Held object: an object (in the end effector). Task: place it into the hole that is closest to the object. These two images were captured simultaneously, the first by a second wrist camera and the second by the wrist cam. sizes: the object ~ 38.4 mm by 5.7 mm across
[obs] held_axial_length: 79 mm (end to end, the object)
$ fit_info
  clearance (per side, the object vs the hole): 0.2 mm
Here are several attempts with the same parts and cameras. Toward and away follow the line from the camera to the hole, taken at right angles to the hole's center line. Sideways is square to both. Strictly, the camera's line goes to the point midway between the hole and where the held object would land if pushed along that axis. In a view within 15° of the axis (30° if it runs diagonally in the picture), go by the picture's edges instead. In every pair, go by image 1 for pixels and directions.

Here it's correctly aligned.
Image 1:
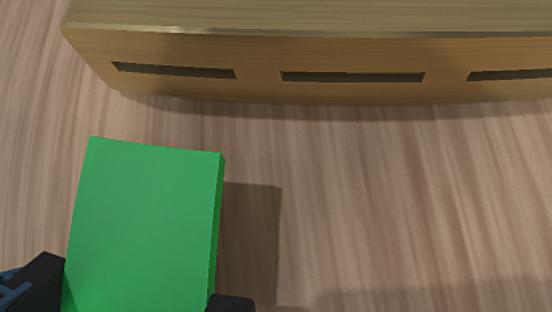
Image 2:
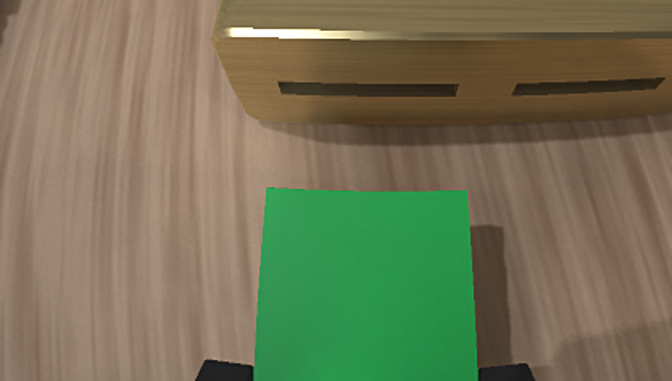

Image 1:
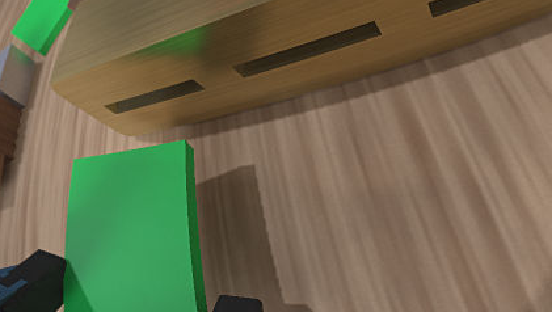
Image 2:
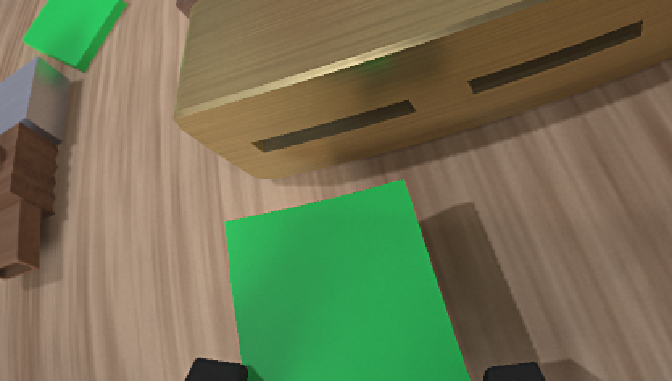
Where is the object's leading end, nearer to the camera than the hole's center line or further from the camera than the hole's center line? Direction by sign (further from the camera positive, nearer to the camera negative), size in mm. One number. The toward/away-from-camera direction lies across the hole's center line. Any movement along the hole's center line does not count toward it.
3.2
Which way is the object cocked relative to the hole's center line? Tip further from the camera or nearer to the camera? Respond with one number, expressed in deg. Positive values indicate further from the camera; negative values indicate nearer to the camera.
8
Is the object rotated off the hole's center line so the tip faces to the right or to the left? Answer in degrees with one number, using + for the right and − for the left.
-4
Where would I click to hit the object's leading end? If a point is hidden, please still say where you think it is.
[130, 155]

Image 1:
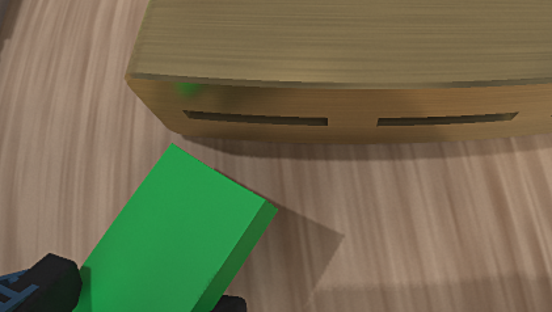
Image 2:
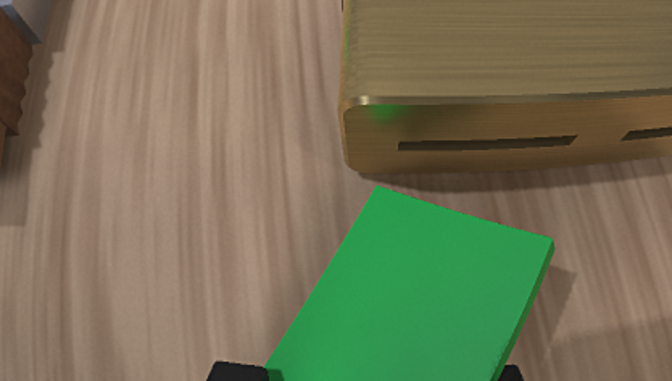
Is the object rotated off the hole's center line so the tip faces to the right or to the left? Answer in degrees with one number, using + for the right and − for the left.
28
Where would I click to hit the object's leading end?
[218, 173]

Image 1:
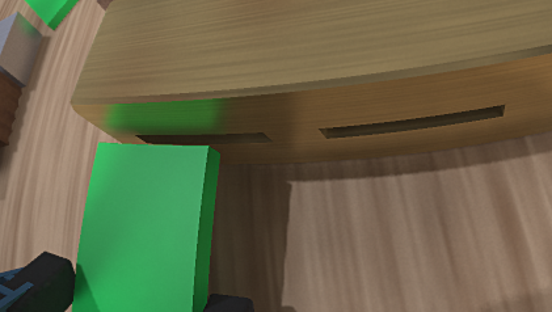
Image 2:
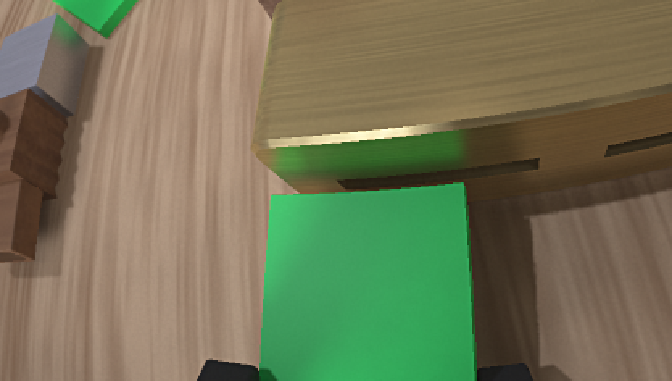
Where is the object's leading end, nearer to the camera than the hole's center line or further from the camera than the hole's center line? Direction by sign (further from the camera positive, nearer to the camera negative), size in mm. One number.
9.3
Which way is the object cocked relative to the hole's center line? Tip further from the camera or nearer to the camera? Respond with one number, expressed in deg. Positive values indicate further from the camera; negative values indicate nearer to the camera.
-2
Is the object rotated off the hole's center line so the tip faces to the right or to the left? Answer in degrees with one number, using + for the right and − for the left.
-2
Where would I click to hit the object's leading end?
[154, 148]

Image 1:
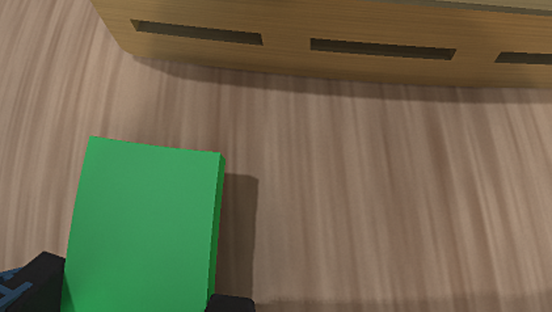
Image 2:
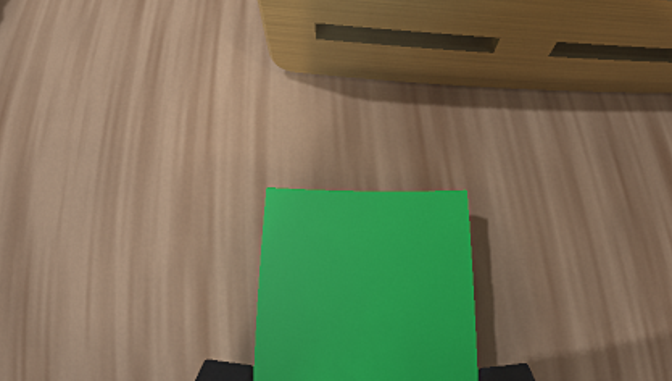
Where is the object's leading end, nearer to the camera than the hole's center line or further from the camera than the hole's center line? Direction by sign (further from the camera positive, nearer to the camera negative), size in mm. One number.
10.8
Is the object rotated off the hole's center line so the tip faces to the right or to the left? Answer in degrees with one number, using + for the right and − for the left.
-3
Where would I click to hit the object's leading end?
[154, 148]

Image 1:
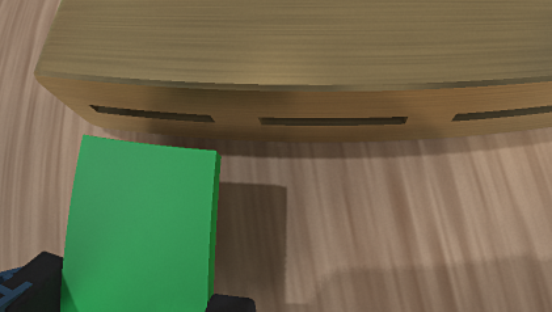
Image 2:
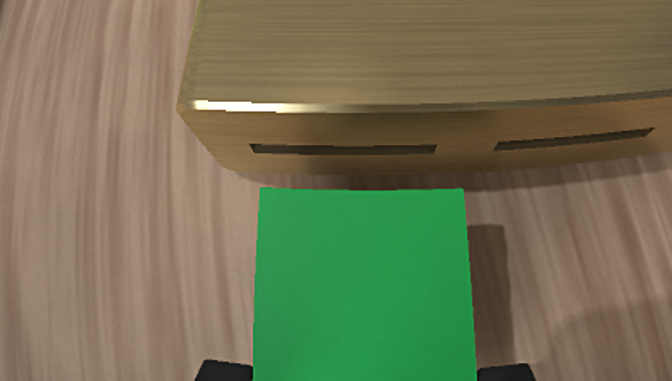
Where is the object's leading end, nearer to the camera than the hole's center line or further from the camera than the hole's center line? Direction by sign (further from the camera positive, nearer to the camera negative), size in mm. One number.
-5.7
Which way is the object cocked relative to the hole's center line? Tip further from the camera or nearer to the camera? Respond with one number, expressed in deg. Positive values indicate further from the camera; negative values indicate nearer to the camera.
-1
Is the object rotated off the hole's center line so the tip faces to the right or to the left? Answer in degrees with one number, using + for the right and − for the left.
0
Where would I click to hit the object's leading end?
[148, 146]
